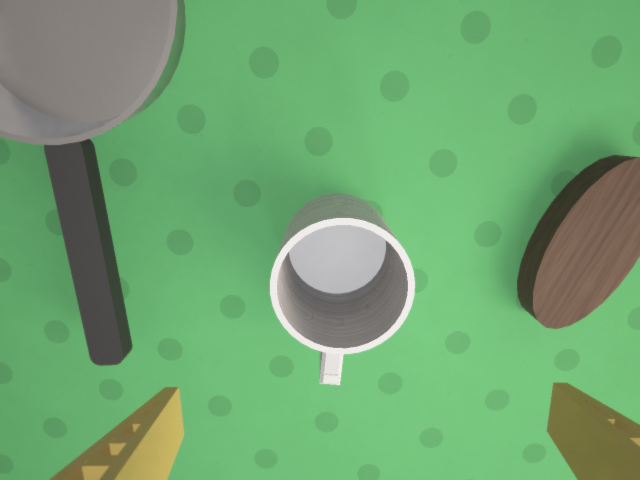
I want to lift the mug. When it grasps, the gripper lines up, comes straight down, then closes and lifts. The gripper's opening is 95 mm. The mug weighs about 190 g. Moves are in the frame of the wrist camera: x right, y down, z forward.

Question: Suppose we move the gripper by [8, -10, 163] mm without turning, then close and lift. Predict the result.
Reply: It's held firmly, and lifts cleanly.

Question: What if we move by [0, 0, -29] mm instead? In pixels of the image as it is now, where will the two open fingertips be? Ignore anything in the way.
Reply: [133, 470] and [630, 465]

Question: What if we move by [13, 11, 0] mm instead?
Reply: [230, 452] and [599, 448]

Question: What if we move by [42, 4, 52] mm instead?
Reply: [335, 366] and [586, 363]

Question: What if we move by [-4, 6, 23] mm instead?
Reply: [192, 400] and [495, 396]
